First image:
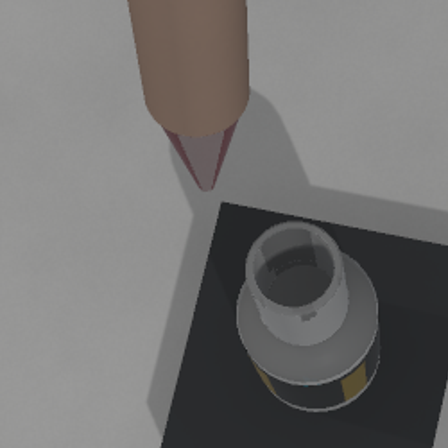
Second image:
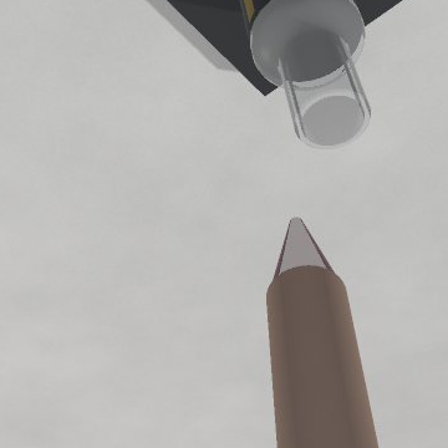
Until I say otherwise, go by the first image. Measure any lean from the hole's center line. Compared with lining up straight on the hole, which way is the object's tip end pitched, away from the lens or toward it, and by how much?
Toward the lens, 8.7°

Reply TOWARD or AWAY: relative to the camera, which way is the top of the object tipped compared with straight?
AWAY

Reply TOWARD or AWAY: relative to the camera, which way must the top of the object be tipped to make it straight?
TOWARD

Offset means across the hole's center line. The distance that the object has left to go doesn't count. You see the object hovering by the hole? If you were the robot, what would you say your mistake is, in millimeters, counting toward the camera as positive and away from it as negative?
-8 mm

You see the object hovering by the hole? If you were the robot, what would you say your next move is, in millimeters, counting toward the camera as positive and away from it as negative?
+8 mm

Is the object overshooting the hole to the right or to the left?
left

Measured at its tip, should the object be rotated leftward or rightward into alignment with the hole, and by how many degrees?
Rightward, 8.8°

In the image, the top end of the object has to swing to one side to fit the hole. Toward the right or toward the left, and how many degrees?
Toward the left, 8.8°
